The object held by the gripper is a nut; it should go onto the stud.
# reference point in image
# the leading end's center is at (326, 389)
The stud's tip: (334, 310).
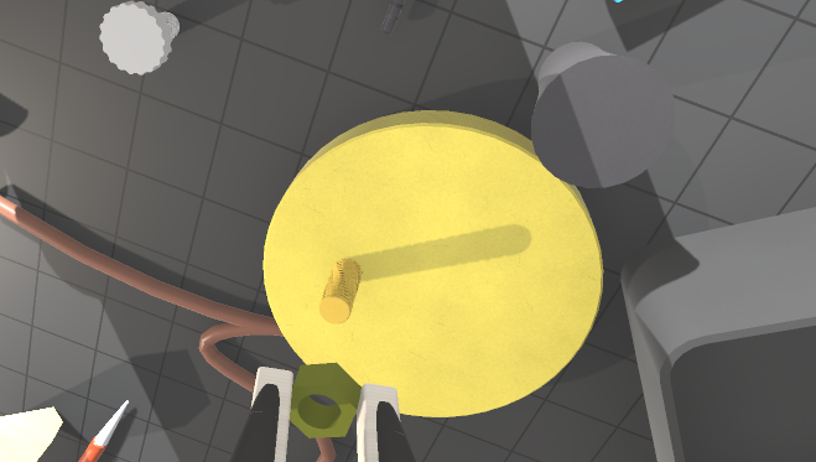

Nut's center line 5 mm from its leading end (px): (322, 402)
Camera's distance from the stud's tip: 20.0 cm
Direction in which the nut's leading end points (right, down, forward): [0.18, -0.48, 0.86]
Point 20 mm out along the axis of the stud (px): (321, 349)
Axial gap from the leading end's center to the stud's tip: 36 mm
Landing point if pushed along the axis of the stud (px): (349, 311)
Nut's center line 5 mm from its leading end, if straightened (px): (322, 402)

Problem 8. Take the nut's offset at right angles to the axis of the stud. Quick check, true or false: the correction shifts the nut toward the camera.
False

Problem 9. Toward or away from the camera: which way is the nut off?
Toward the camera
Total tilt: 1°
